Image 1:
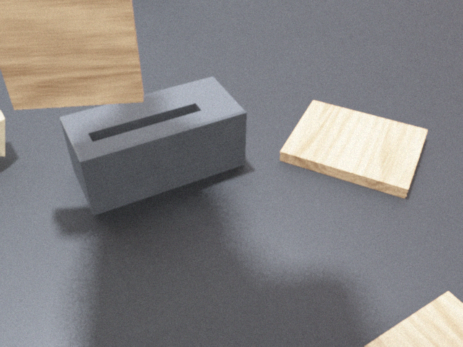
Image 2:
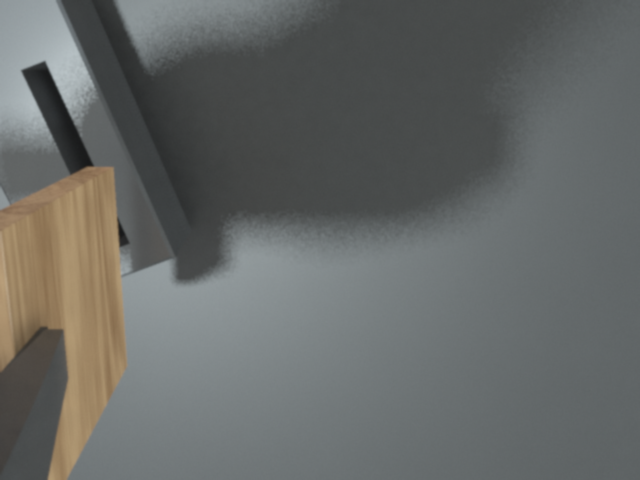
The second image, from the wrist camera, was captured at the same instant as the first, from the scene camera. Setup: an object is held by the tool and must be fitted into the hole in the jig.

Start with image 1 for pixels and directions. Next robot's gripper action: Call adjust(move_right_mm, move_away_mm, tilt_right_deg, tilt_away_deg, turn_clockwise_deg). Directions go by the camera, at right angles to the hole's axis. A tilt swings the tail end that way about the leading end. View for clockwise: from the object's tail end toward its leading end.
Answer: adjust(25.6, 7.7, 0, 0, -21)
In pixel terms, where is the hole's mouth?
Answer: (146, 121)
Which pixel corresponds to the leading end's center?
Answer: (80, 102)
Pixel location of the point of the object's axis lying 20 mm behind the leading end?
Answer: (70, 57)
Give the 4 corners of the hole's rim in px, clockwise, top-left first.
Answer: (88, 133), (195, 103), (201, 110), (92, 141)
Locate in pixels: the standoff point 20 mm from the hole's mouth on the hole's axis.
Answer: (141, 83)
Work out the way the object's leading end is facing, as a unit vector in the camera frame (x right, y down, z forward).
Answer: [0.00, 0.74, 0.67]
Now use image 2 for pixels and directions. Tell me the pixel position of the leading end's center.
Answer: (108, 270)
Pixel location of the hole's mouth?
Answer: (77, 160)
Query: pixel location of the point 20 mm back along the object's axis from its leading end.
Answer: (84, 297)
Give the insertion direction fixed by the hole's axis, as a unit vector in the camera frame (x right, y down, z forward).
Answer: [-0.05, -0.25, 0.97]
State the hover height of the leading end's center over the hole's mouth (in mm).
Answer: 19.9
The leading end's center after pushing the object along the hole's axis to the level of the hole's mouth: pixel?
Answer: (127, 248)
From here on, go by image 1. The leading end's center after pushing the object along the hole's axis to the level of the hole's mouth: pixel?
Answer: (89, 141)
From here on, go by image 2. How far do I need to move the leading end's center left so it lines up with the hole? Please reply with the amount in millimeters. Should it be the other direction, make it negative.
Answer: 11.2
